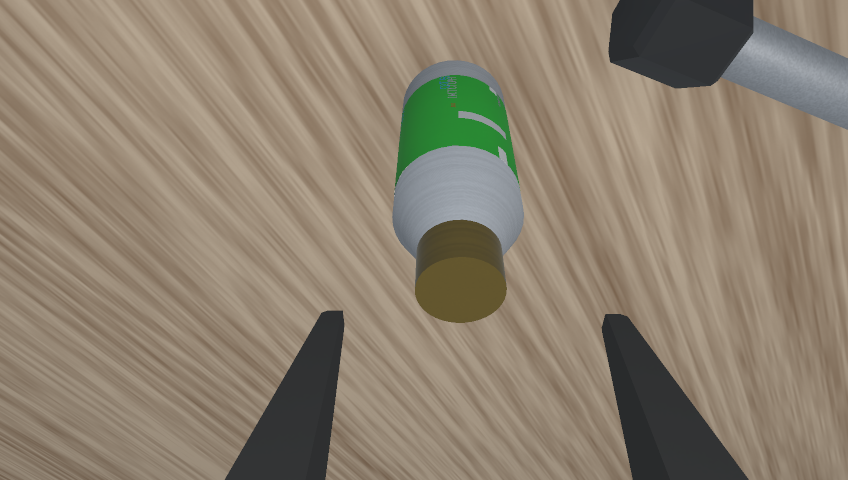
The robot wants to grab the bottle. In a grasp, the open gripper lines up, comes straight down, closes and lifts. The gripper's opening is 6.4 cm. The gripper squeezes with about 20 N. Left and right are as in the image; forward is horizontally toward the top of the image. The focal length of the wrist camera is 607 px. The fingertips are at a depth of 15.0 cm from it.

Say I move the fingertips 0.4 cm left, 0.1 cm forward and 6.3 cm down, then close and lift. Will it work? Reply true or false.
false

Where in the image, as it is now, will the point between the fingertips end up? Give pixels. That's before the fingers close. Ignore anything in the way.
(451, 173)
